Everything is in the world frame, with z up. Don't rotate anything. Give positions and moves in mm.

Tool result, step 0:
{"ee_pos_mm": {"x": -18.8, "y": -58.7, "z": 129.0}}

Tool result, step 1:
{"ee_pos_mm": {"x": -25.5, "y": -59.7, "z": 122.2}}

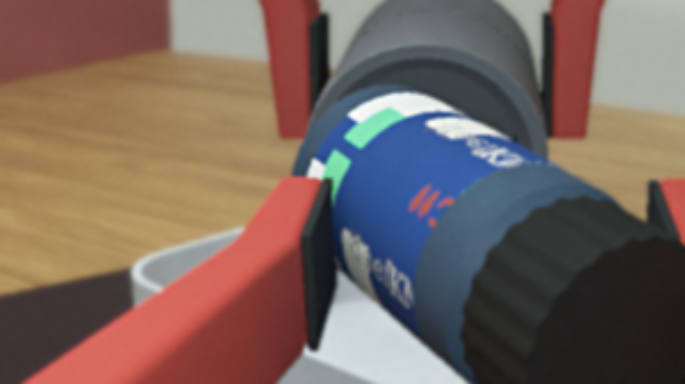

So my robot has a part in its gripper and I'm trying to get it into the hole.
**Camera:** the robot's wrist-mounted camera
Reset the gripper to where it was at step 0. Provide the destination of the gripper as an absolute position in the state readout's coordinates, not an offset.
{"x": -18.8, "y": -58.7, "z": 129.0}
